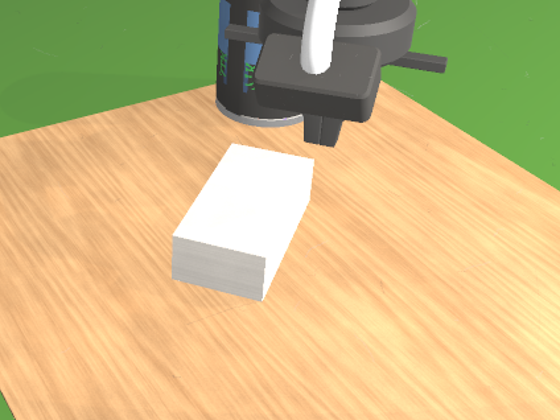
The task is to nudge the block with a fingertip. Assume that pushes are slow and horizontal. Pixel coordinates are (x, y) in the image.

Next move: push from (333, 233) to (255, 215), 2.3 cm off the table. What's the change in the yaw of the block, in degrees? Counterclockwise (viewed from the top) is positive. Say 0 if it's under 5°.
-14
